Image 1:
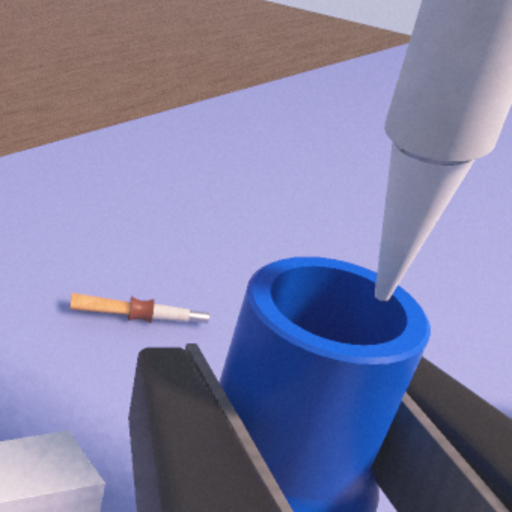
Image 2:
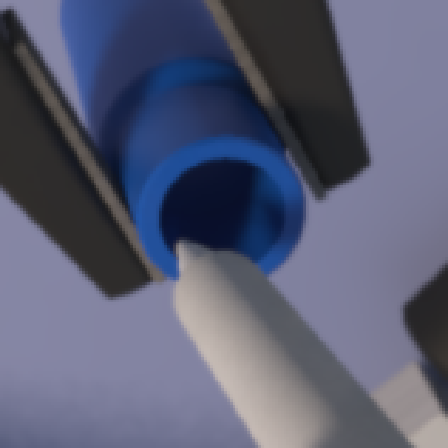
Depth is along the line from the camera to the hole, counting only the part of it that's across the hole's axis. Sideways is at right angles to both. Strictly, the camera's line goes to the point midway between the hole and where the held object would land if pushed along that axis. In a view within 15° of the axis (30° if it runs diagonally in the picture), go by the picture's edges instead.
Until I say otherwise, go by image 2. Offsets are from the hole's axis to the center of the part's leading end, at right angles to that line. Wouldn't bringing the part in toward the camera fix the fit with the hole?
Yes
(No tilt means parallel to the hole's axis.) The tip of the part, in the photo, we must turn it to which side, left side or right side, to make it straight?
right
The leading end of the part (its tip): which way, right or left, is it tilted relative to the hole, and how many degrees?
Left, 4.9°
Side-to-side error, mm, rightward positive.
-4.4 mm
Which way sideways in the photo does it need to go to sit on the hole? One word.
right
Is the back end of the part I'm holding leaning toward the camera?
Yes.
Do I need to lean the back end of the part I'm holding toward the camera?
No.
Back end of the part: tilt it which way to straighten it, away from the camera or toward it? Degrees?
Away from the camera, 5.5°
